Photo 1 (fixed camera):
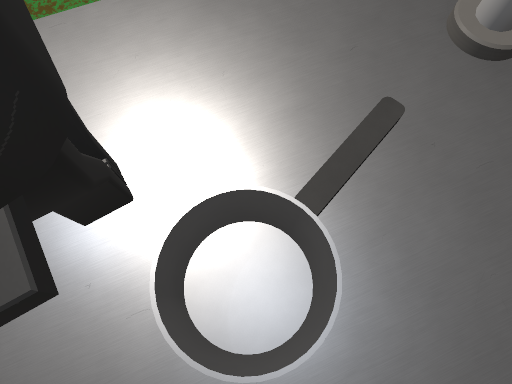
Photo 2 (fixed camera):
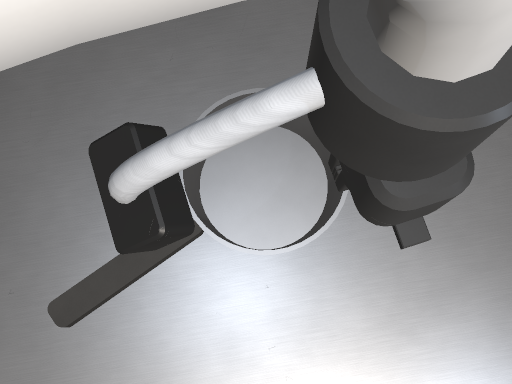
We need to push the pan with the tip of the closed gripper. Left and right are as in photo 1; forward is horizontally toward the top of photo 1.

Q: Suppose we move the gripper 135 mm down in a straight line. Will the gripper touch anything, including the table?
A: Yes
